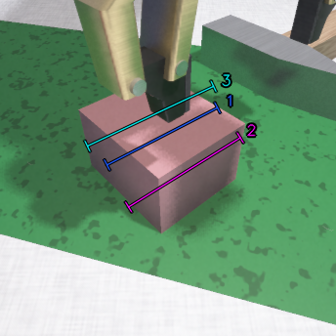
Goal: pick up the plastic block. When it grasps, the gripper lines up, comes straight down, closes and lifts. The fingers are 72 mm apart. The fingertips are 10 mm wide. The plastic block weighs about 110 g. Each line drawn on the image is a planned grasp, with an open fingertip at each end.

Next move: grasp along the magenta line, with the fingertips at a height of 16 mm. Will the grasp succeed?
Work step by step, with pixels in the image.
Open fingertips: [128, 207] and [240, 137]
Way in: clear.
The fingers overlap it by 21 mm from their tips.
Width at the pads: 51 mm
Once gripped, the pads press on it head-on.
Weight: about 110 g
Center of mass: [161, 146], 20 mm horizontally from the middle of where it's gripped
The pads can hold that.
Answer: Yes.
